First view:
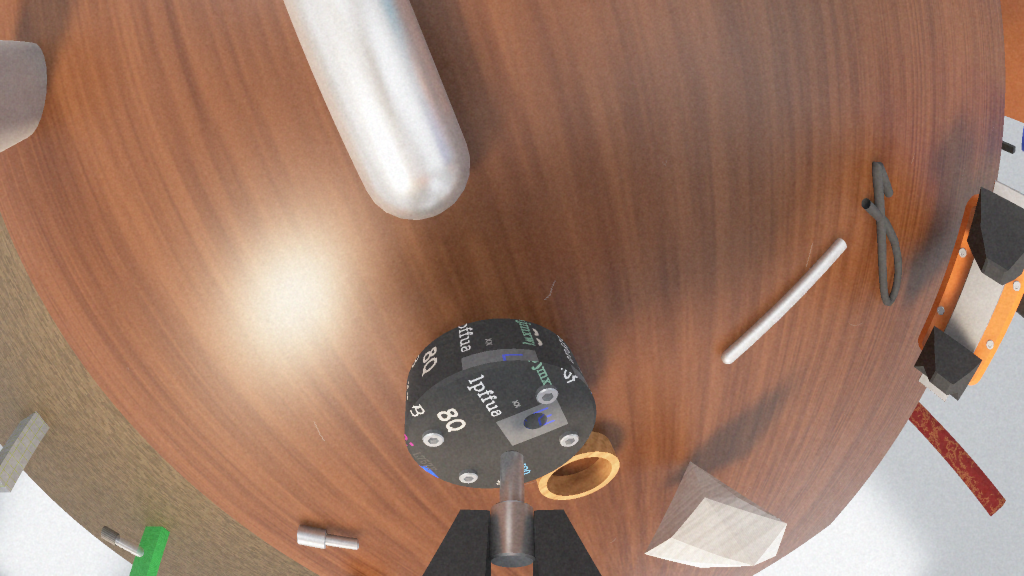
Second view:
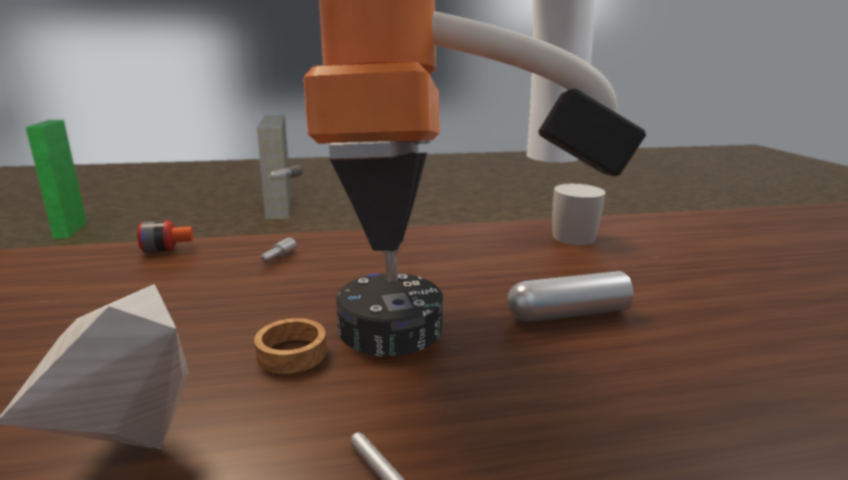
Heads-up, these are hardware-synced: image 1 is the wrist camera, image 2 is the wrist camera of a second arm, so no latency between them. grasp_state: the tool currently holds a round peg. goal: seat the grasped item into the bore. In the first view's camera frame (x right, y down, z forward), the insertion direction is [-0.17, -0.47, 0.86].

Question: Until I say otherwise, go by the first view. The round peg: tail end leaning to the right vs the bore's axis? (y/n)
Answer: no
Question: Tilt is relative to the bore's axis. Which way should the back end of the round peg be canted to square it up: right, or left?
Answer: It should be canted right.
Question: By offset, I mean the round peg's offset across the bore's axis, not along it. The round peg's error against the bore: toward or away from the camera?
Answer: Away
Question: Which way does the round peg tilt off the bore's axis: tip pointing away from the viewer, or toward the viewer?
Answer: toward
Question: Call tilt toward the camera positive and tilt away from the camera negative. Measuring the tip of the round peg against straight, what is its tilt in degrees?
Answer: +2°
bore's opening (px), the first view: [535, 421]
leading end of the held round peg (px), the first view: [512, 454]
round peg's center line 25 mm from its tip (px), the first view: [512, 543]
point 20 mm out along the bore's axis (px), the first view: [553, 482]
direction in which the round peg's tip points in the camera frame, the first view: [0.00, -0.53, 0.85]
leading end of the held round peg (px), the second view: [392, 282]
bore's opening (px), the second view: [398, 302]
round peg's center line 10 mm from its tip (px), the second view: [391, 262]
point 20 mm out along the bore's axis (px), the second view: [398, 264]
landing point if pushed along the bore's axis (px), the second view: [392, 294]
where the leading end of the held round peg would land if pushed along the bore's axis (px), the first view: [507, 434]
